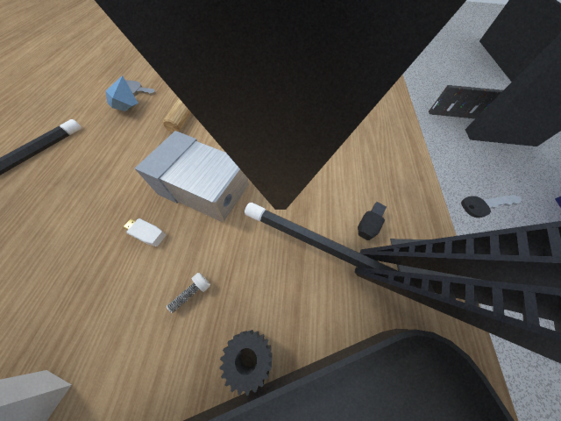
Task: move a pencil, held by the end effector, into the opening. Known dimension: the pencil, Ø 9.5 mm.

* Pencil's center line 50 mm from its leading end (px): (314, 239)
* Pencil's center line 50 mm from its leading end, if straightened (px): (315, 237)
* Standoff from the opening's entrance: 15.1 mm
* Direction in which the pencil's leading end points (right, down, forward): [-0.90, -0.41, 0.14]
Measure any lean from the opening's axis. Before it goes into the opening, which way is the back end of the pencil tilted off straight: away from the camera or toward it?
The back end is tilted 2.4° away from the camera.
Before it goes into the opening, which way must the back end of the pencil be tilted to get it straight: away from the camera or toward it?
The back end must be tilted 2.4° toward the camera.
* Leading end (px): (247, 208)
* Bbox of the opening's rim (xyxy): [223, 193, 231, 206]
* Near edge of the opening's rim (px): (224, 199)
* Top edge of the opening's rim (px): (230, 193)
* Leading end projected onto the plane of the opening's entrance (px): (228, 199)
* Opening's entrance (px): (227, 200)
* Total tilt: 2.8°
